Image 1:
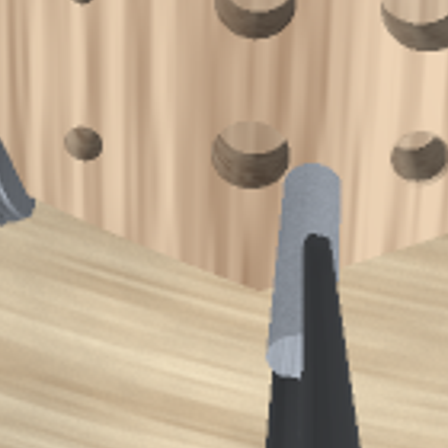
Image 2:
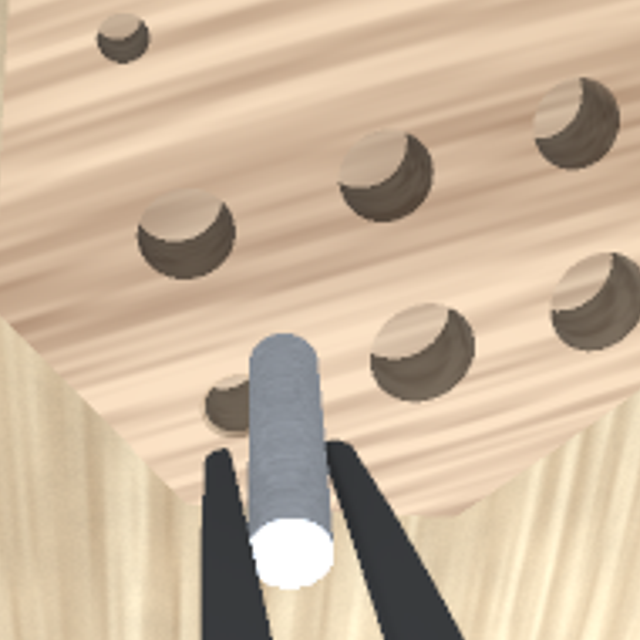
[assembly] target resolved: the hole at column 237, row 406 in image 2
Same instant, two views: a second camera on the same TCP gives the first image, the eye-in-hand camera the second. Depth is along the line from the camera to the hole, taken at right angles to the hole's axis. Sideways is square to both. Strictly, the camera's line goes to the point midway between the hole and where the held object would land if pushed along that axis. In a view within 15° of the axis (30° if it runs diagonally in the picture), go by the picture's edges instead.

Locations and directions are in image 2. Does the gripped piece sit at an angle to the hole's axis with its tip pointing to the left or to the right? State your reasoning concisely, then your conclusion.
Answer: Tip at x=283, y=364
30 mm back along its center line: x=288, y=476
If it were straight, that would be at x=322, y=476
The difference has a component of 32.9 px to the left
At about 7.66 px/mm, that's 32.9 / 7.66 = 4.3 mm
Its tail end leans asin(4.3 / 30) = 8° that way, so its tip points to the right
Answer: Right

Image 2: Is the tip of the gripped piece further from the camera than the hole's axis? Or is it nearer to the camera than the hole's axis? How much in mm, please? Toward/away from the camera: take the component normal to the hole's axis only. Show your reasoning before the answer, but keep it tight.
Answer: Image 2: tip at x=283, y=364, hole at x=237, y=406
Image 1: tip at x=312, y=185, hole at x=419, y=159
Let g be the gap along the axis, d the offset away from image 2's camera, and s the offset to the right in image 2
s ≈ 9.3 mm
In image 2 it looks -4.4 mm out along the axis: 0.53 g + 0.85 d - 0.03 s = -4.4
In image 1 it looks -20.1 mm across the axis (right is positive): 0.98 d + 0.22 s = -20.1
Solving: g = 28.5 mm, d = -22.6 mm
Answer: 22.6 mm nearer

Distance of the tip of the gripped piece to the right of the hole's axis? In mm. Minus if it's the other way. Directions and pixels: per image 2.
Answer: 9.3
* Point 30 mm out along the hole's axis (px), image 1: x=434, y=230
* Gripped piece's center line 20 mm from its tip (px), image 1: x=308, y=252
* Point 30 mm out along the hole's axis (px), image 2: x=262, y=503
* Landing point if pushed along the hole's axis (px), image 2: x=254, y=283
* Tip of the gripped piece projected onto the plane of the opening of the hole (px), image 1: x=311, y=121
